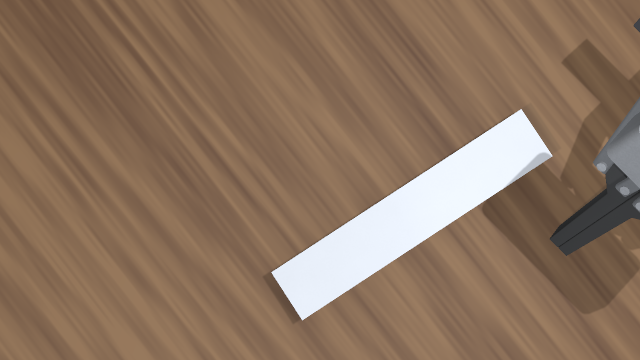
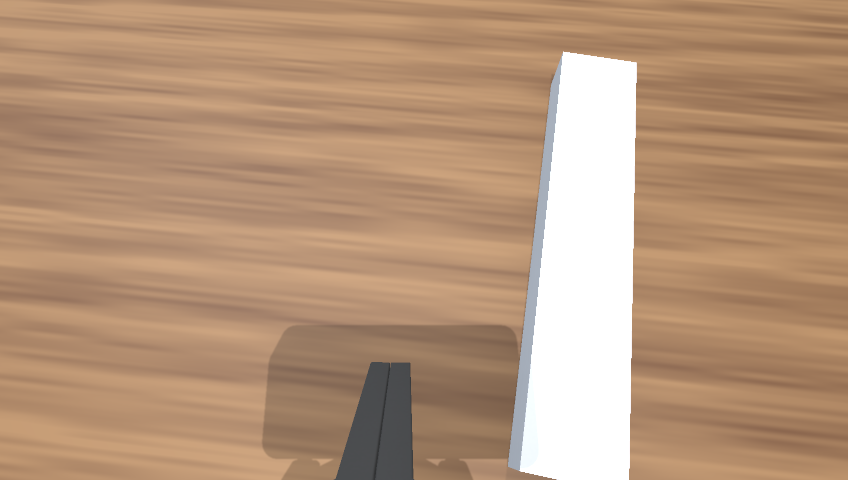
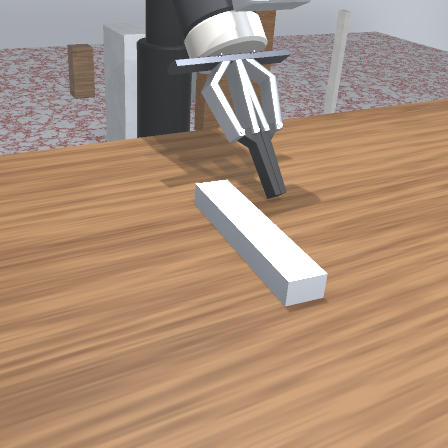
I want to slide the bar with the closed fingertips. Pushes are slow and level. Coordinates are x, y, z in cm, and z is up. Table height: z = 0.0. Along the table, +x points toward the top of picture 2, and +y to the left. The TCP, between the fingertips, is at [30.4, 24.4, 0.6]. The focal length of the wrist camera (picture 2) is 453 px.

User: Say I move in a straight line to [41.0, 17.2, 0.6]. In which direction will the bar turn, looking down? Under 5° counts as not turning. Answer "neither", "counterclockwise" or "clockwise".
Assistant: clockwise

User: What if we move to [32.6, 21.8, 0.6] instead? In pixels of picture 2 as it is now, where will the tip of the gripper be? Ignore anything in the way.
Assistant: [470, 311]
